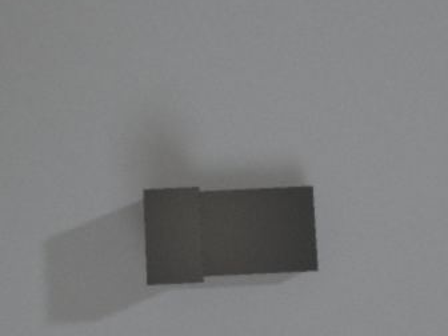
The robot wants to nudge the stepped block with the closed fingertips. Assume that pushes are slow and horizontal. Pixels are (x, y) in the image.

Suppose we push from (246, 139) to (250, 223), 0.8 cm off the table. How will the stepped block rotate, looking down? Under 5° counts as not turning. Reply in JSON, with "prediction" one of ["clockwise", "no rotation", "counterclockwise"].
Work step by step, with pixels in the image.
In the image, it goes mostly down.
The center of mass is at (211, 233).
The push's line passes right of the center of mass.
Pushing down, right of the center of mass, turns it clockwise.
Answer: {"prediction": "clockwise"}
